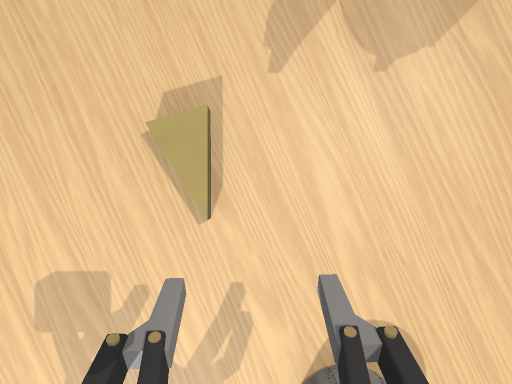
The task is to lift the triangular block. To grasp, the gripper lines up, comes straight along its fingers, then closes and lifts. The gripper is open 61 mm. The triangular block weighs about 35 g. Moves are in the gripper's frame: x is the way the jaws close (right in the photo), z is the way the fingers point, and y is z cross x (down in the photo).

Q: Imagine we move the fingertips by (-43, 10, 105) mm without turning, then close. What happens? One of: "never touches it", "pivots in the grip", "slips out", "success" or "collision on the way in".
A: success
